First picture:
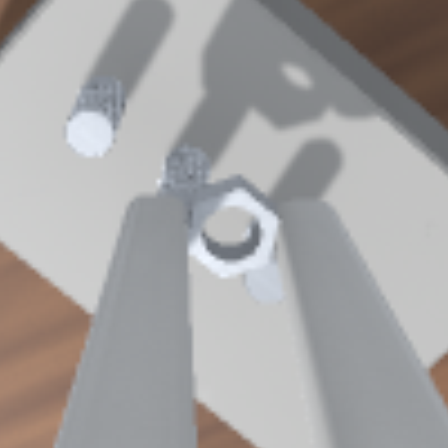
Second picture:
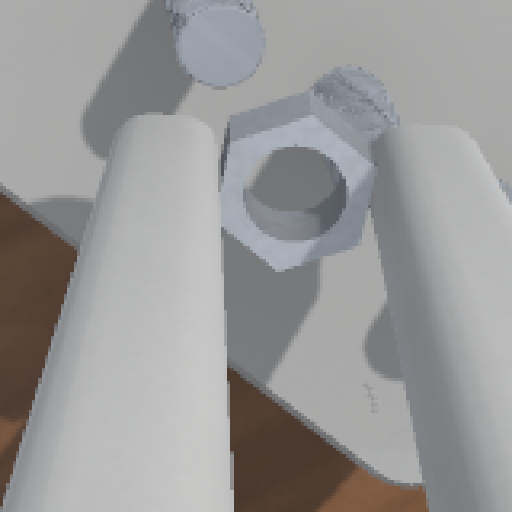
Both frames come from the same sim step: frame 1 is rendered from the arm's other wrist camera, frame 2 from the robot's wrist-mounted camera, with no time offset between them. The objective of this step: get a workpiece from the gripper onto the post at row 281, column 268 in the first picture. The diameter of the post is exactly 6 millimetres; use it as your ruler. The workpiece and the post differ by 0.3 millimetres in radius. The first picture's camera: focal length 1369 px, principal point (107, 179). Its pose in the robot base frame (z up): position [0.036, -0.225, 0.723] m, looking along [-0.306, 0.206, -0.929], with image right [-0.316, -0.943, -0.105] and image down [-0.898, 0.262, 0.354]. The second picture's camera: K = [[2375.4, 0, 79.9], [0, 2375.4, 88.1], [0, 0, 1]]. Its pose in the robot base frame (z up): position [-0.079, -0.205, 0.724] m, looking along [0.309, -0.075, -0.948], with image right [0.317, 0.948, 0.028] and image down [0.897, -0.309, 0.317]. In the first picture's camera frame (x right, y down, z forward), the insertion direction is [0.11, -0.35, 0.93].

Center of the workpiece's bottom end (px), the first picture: (229, 217)
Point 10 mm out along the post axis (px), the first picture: (269, 320)
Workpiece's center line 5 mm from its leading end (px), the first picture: (231, 234)
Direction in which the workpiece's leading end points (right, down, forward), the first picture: [0.04, -0.34, 0.94]
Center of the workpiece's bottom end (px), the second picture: (291, 165)
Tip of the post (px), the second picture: (221, 47)
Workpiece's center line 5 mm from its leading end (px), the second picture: (295, 193)
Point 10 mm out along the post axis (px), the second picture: (235, 95)
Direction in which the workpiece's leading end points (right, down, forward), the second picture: [0.04, -0.34, 0.94]
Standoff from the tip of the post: 0.5 mm
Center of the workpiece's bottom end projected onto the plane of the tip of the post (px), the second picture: (290, 162)
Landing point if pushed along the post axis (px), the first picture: (229, 216)
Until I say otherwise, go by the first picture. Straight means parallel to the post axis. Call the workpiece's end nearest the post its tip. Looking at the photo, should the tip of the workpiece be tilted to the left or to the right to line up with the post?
To the right.
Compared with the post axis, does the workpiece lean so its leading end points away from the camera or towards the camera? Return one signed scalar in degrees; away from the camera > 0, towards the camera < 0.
1
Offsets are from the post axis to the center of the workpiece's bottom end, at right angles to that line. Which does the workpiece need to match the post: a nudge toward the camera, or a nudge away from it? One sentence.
It needs a nudge away from the camera.
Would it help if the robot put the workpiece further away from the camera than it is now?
Yes
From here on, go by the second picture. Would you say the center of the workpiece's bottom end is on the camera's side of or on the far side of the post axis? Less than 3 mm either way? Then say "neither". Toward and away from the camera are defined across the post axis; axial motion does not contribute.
Far side
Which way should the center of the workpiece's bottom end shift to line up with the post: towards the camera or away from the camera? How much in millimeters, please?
Towards, 9.2 mm
